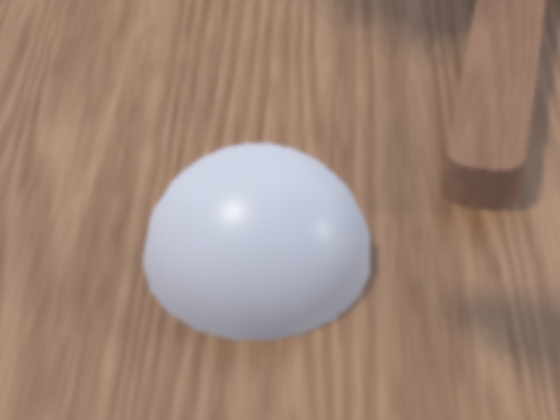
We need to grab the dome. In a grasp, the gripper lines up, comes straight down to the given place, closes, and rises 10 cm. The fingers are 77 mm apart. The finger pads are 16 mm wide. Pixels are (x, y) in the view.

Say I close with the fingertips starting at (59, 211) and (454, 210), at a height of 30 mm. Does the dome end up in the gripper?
No.
